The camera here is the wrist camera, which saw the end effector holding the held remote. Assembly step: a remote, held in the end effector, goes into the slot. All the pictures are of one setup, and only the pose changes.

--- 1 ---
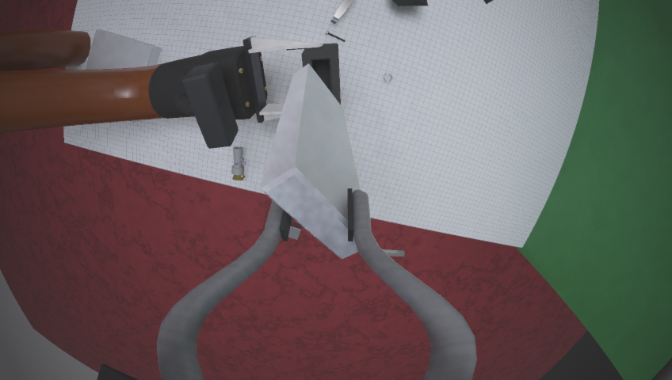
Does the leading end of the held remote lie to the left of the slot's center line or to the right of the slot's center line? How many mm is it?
1.7 mm left
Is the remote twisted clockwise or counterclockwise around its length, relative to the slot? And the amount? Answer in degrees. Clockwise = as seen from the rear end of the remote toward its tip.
32° counterclockwise
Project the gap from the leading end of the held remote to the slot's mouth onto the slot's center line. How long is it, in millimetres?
Hard to tell from this far: about 26 to 51 mm. A closer look would settle it.

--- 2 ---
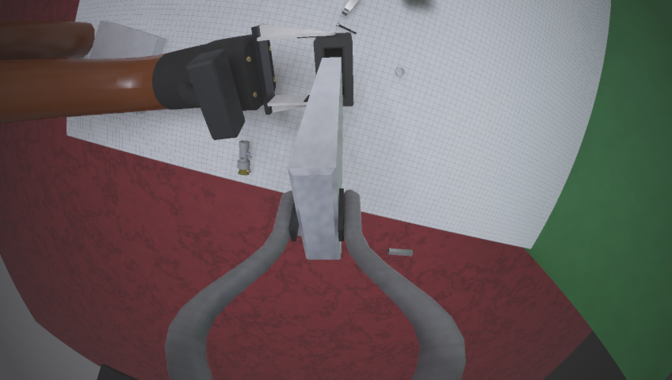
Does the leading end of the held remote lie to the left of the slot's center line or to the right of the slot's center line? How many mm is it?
0.0 mm
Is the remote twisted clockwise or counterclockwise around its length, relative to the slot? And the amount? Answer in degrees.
0°
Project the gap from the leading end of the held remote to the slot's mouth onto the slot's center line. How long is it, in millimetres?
Hard to tell from this far: about 19 to 42 mm. A closer look would settle it.

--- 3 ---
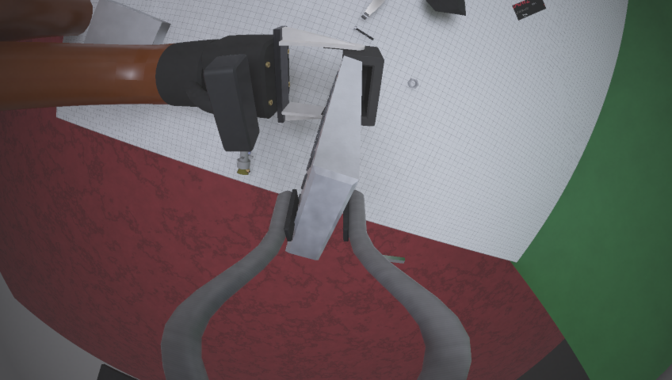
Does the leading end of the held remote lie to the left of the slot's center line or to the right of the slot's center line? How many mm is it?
12.0 mm left
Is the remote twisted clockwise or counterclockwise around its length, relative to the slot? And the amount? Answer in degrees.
15° clockwise
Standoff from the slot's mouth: 10.4 mm

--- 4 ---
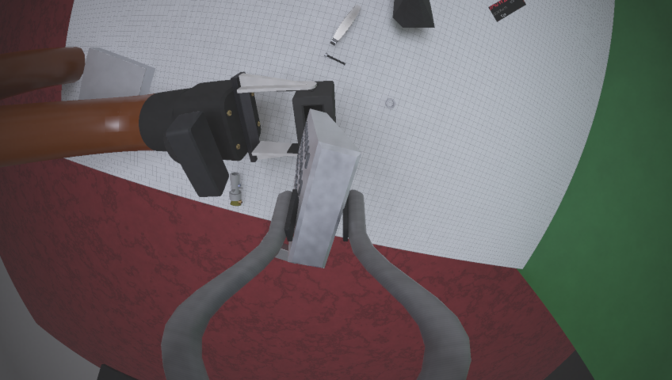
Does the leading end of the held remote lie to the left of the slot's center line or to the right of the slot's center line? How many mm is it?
2.2 mm left
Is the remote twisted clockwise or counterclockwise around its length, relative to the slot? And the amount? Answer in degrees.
19° clockwise
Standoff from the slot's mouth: 8.9 mm

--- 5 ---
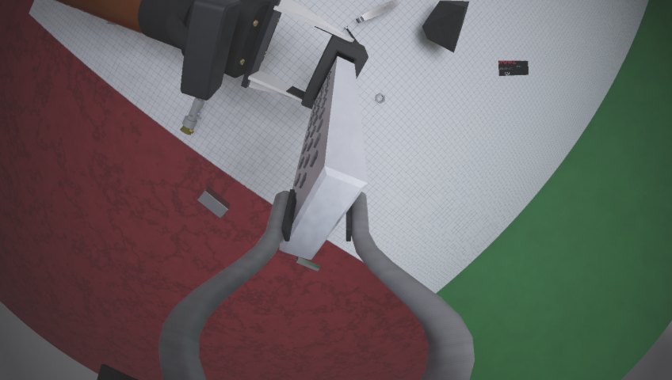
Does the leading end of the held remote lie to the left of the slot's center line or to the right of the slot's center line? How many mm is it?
0.2 mm right
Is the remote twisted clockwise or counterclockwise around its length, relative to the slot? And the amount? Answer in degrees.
0°
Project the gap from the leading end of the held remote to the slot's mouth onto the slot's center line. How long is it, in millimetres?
Hard to tell from this far: about 3 to 25 mm. A closer look would settle it.

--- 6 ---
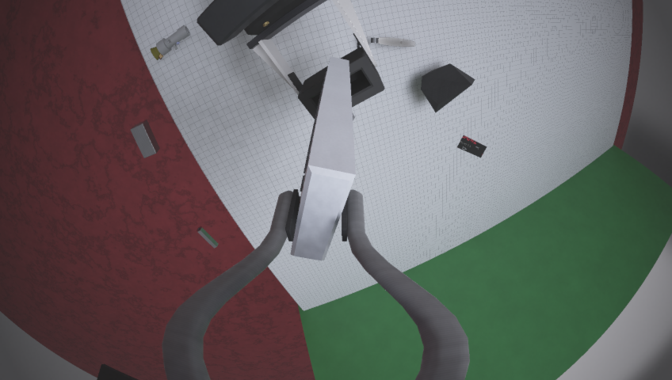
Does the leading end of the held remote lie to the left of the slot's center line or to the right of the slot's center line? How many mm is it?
6.2 mm left
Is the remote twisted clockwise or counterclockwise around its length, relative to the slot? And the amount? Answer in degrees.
44° counterclockwise
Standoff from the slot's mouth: 2.6 mm

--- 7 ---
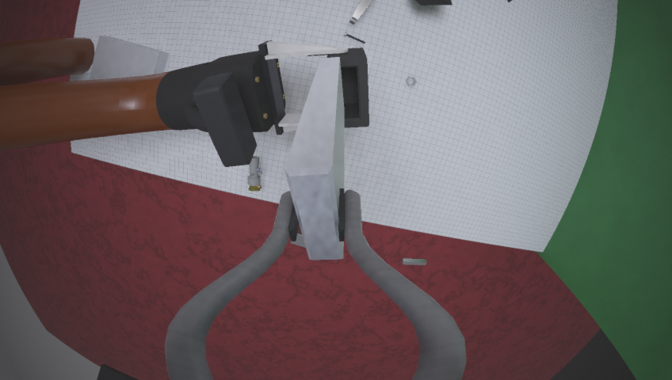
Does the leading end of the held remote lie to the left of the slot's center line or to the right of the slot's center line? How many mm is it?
11.8 mm left
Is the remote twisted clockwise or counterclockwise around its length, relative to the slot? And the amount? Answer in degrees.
0°
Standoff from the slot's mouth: 10.9 mm

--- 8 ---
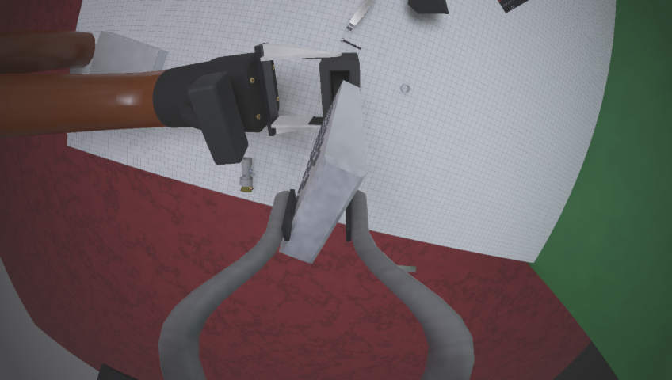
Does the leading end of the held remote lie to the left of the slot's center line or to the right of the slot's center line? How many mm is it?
0.7 mm left
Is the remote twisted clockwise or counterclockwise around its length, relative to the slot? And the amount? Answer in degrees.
27° clockwise
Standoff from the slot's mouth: 14.2 mm
